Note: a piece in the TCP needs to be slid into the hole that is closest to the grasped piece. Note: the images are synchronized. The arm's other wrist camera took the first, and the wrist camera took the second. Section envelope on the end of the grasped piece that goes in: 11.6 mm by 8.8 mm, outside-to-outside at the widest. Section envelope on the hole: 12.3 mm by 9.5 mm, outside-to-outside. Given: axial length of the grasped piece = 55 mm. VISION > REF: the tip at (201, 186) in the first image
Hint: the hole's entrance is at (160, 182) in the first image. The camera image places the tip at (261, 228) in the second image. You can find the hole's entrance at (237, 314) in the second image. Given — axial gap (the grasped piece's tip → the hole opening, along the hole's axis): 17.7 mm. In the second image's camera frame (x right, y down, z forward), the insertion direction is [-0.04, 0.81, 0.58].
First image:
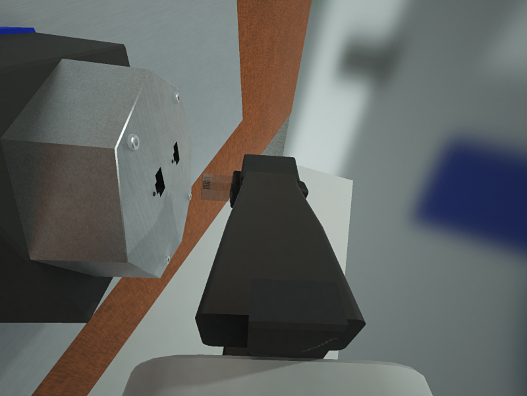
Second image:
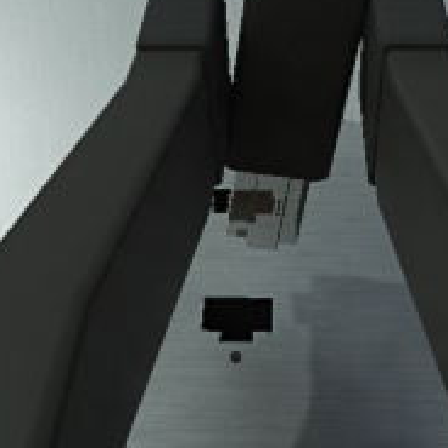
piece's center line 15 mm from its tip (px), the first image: (231, 189)
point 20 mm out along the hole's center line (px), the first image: (204, 185)
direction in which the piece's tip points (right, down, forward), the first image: [-0.96, -0.08, -0.27]
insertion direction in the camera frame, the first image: [-0.99, -0.07, -0.11]
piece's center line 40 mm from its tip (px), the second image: (302, 10)
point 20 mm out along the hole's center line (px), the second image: (238, 235)
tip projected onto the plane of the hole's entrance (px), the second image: (258, 296)
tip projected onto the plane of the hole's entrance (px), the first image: (164, 183)
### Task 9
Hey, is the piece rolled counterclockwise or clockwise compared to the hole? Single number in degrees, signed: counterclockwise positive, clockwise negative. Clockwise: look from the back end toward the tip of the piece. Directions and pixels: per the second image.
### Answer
-1
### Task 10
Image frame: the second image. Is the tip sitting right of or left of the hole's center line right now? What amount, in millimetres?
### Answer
right, 3.7 mm
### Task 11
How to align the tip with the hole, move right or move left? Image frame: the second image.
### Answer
left
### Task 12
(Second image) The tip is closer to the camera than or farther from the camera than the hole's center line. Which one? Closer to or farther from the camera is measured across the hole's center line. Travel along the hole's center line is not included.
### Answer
farther
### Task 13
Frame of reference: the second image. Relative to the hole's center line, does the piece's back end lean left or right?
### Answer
right
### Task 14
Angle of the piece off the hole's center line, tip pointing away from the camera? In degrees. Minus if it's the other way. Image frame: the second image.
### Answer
-7
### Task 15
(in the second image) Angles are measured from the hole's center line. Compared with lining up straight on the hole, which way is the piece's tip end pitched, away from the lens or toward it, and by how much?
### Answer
Toward the lens, 7°
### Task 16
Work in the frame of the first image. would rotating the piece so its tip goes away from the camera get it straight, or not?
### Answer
yes
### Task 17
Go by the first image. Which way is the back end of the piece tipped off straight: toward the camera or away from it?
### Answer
The back end is tipped away from the camera.
